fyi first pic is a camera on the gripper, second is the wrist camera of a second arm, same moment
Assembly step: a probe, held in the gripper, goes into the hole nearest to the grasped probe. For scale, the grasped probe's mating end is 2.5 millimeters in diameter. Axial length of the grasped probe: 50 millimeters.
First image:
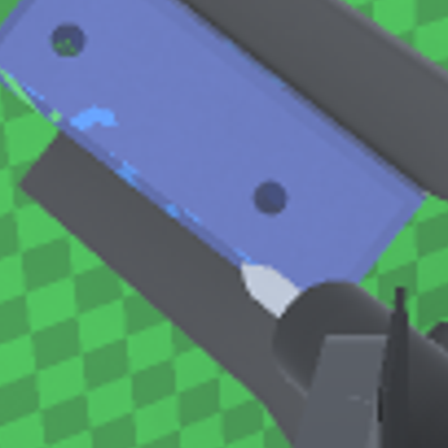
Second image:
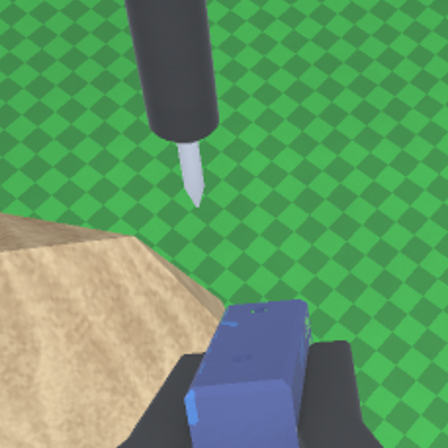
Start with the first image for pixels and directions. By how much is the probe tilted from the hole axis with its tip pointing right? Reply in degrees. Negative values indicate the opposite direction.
-30

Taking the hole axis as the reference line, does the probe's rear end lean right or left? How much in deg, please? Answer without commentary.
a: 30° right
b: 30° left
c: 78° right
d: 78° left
a

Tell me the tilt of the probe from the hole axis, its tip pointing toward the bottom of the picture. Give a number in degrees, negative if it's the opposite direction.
-14

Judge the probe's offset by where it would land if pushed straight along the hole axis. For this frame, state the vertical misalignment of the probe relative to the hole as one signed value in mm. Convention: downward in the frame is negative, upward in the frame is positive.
-3.4 mm

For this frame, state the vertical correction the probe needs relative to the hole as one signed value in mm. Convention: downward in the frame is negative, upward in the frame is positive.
+3.4 mm
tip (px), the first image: (243, 266)
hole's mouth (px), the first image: (270, 198)
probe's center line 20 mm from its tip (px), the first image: (361, 363)
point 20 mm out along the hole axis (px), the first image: (238, 217)
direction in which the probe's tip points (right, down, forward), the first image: [-0.50, -0.30, 0.81]
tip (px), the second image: (197, 206)
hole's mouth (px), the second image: (241, 357)
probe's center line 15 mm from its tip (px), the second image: (183, 117)
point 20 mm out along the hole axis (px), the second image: (220, 223)
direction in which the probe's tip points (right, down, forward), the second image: [-0.10, 0.60, 0.80]
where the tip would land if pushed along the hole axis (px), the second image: (223, 366)
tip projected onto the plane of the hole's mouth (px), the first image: (279, 238)
